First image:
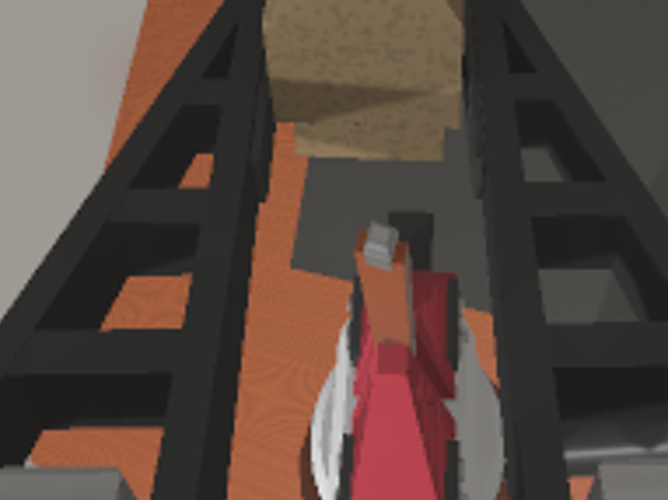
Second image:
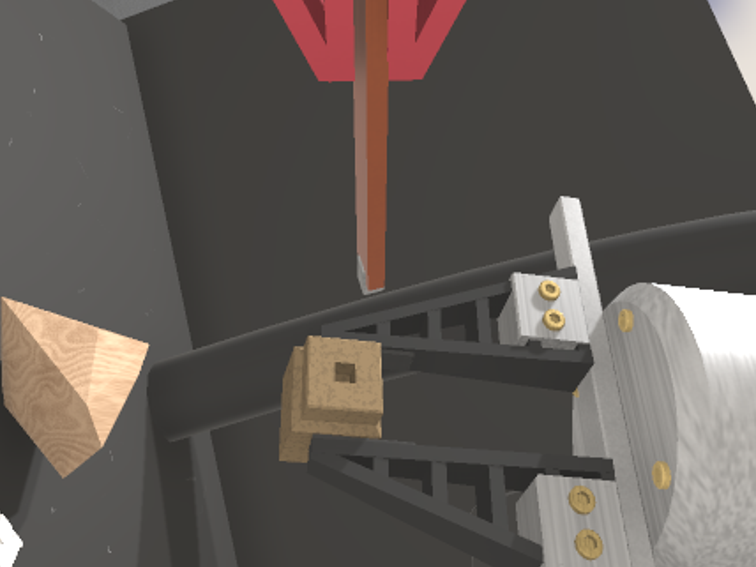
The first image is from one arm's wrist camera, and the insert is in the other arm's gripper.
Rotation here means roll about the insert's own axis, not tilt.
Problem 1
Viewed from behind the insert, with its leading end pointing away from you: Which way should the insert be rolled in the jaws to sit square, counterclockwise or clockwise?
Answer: Clockwise
